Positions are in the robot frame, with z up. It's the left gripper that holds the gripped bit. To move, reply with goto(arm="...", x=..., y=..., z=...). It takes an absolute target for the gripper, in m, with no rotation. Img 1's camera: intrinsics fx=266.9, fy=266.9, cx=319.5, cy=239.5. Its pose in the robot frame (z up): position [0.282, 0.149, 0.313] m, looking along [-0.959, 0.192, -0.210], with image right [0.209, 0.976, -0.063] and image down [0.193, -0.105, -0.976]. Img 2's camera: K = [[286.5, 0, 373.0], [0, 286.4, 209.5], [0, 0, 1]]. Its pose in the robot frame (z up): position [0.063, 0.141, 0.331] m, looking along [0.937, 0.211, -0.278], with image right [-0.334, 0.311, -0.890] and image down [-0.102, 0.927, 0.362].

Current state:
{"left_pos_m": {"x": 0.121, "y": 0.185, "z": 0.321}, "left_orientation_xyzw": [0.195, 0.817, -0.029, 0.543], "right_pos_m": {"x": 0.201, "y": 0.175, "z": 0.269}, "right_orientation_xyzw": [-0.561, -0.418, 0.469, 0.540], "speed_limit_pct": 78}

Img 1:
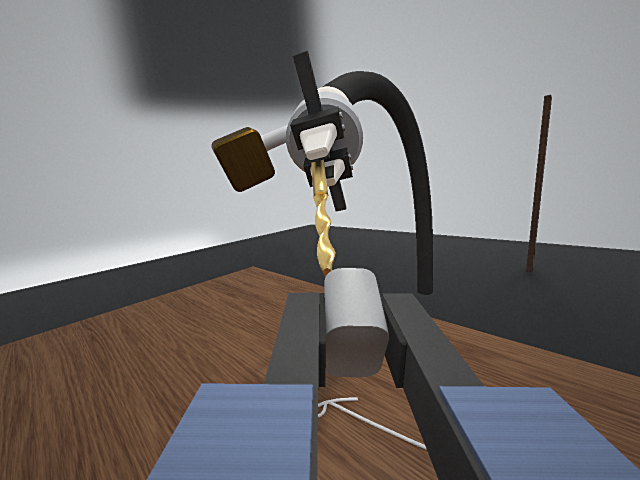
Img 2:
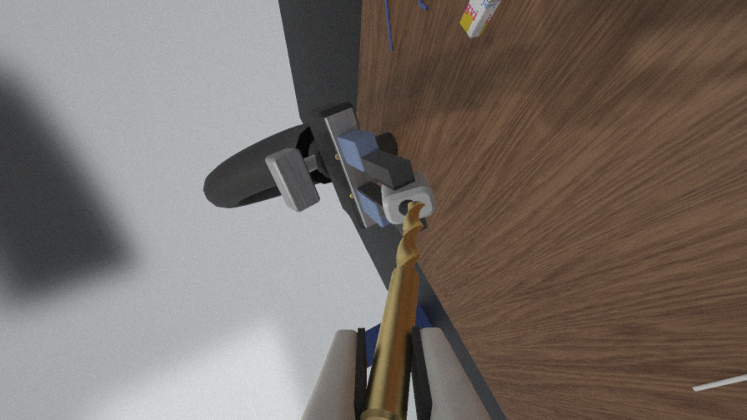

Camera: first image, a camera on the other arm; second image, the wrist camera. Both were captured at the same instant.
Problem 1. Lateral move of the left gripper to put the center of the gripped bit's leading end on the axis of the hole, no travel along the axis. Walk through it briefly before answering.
Now at {"x": 0.121, "y": 0.185, "z": 0.321}
Move by {"x": 0.003, "y": 0.006, "z": 0.003}
x: 0.121 + 0.003 = 0.124
y: 0.185 + 0.006 = 0.191
z: 0.321 + 0.003 = 0.324
So: goto(arm="left", x=0.124, y=0.191, z=0.324)
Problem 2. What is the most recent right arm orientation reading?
[-0.561, -0.418, 0.469, 0.540]
